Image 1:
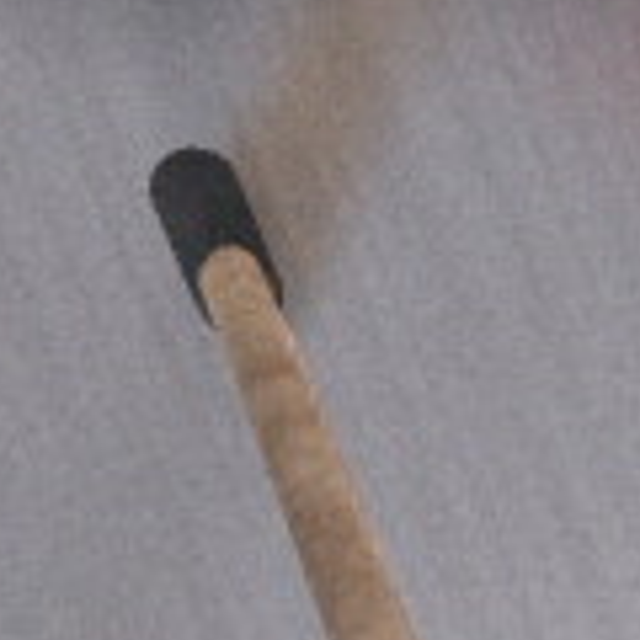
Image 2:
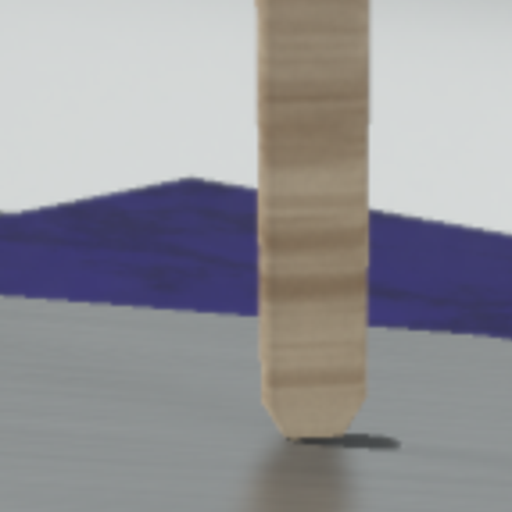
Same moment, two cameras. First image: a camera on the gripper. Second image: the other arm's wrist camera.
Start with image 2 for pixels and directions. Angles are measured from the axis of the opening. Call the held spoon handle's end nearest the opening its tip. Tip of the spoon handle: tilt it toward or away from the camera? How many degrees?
Toward, 10°

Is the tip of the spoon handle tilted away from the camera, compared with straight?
Yes

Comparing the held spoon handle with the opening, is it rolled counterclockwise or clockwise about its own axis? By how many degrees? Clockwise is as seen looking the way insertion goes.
2 degrees counterclockwise

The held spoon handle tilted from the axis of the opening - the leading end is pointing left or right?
Right

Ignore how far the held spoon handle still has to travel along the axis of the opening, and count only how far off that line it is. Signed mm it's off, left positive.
3.2 mm

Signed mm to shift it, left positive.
-3.2 mm

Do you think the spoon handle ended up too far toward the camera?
Yes
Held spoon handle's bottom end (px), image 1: (240, 291)
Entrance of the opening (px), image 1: (216, 242)
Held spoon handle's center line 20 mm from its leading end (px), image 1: (310, 474)
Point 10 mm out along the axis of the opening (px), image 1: (215, 318)
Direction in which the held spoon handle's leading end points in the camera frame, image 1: [-0.18, -0.40, 0.90]
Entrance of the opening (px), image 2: (343, 439)
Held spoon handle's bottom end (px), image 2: (313, 433)
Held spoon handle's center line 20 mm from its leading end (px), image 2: (313, 252)
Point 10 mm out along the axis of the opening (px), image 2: (354, 347)
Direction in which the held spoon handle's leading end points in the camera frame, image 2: [-0.02, 0.88, 0.47]
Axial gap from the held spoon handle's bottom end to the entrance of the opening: 0.6 mm
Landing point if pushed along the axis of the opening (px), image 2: (313, 438)
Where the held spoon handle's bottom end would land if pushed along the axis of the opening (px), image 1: (240, 287)
